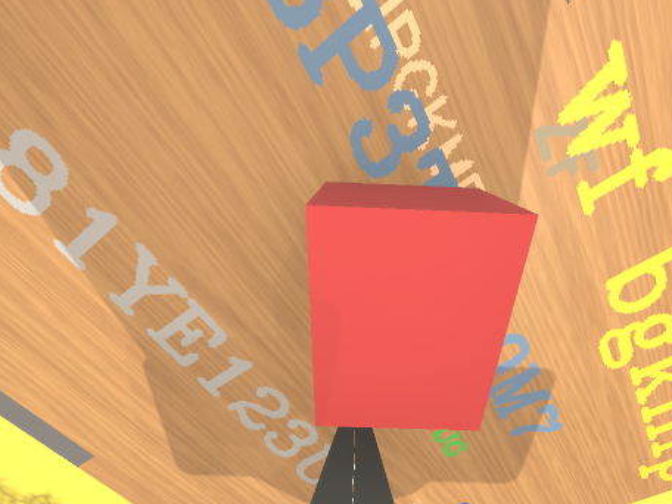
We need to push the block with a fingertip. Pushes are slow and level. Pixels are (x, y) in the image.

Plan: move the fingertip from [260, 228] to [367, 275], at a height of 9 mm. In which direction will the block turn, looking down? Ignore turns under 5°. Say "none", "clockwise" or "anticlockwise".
none
